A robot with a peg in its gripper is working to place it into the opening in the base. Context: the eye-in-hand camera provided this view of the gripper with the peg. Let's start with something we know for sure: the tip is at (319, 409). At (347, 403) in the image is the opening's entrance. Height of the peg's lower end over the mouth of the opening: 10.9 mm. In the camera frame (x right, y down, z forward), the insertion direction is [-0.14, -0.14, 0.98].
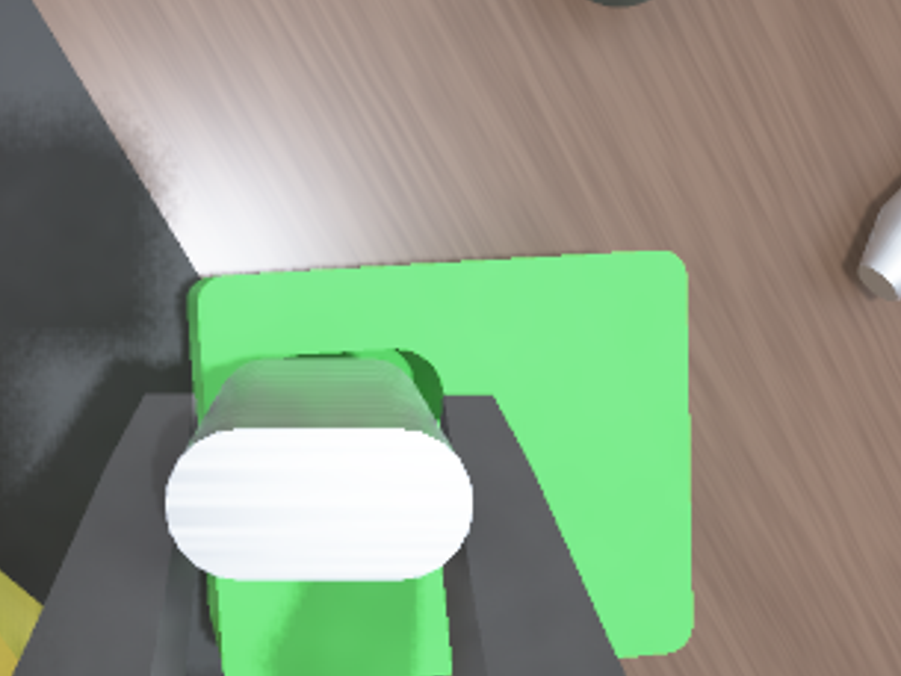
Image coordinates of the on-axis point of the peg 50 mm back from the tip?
(319, 481)

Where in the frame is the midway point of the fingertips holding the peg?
(319, 447)

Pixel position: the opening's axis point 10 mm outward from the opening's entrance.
(359, 409)

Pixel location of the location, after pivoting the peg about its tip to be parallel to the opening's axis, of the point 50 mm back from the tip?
(389, 457)

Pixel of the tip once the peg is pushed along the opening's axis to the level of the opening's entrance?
(308, 402)

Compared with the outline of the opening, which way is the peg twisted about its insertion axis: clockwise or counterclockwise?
It's twisted clockwise.

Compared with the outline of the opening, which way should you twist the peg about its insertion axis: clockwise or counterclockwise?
Twist it counterclockwise.

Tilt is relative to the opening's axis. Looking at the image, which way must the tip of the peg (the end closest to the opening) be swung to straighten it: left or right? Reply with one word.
left

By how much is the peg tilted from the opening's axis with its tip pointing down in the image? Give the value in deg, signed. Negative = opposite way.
-2.7

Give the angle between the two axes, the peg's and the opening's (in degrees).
8.5 degrees
